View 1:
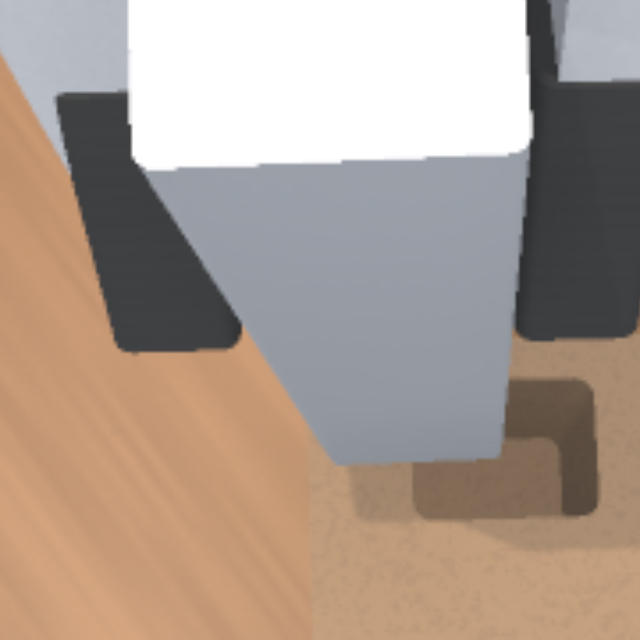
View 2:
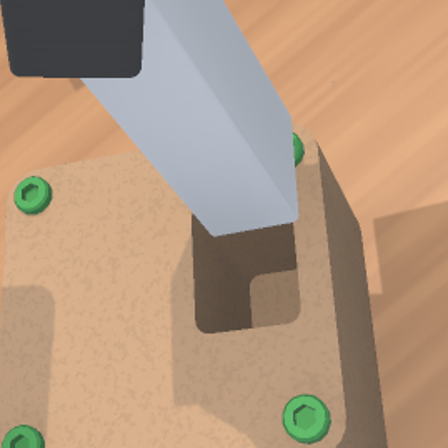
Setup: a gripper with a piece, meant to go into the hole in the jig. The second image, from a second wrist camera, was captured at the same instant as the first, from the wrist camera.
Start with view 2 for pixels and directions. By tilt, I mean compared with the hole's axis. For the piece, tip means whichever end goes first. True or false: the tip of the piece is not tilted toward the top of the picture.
True
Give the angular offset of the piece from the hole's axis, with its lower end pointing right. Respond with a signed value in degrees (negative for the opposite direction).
3
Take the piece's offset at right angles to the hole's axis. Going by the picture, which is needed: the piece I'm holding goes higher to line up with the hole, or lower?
lower
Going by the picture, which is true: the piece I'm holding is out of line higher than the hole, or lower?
higher
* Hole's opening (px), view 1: (504,448)
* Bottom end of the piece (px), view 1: (413,400)
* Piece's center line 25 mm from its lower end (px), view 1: (403,354)
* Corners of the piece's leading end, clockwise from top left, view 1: (326,342), (496,335), (501,458), (330,465)
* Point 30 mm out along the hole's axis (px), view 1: (529,388)
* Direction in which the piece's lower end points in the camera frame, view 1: [0.01, 0.09, 1.00]
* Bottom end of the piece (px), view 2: (251,173)
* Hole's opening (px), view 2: (243,261)
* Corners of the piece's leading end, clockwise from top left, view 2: (207,130), (290,111), (299,221), (209,237)
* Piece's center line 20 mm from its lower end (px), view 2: (204,107)
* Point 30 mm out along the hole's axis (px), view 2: (181,184)
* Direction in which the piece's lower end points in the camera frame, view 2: [0.40, 0.50, 0.76]
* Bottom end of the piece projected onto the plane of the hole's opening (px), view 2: (265,194)
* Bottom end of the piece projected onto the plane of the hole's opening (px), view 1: (411,416)
